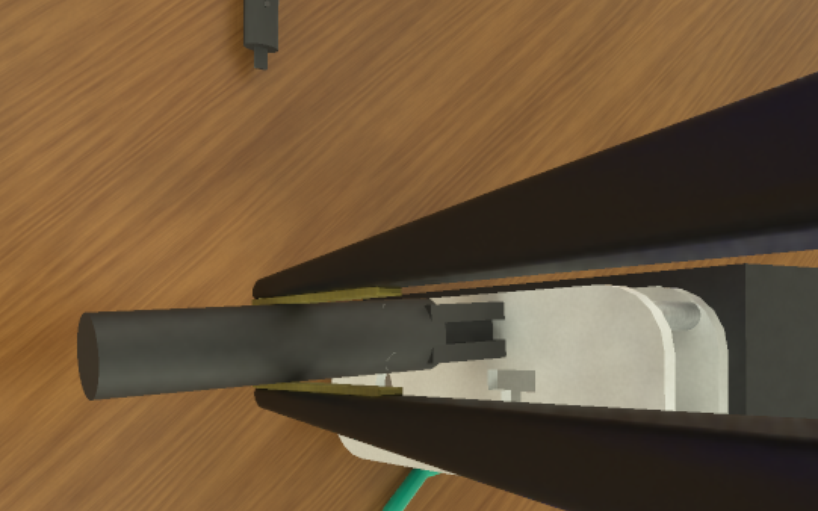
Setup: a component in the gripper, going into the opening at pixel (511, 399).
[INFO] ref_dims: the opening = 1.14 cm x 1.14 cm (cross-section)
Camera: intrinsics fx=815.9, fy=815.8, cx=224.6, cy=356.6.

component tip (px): (485, 329)
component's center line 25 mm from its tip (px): (382, 336)
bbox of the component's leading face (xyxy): [466, 302, 505, 355]
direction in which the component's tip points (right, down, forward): [0.90, -0.07, 0.44]
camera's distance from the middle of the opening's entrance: 16.6 cm
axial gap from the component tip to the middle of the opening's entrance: 0.13 cm
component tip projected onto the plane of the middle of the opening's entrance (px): (490, 329)
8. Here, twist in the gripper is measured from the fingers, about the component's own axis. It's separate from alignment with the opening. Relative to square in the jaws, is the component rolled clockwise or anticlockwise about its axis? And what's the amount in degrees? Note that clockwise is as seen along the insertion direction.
0.1° clockwise
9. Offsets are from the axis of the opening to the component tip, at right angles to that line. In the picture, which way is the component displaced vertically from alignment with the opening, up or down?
Up
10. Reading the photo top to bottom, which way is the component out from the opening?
Toward the top
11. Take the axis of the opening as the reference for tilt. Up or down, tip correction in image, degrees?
Down 2.3°
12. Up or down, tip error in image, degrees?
Up 2.3°
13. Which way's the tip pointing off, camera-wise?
Toward the camera.
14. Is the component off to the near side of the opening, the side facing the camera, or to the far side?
far
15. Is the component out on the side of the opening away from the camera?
Yes
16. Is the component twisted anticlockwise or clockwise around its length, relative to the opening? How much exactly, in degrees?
0.0°
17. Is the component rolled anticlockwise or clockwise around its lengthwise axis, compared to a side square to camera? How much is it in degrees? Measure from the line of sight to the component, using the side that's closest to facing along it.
1.5° clockwise
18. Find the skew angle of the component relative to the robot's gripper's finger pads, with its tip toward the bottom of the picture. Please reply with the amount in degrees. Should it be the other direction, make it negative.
-2.5
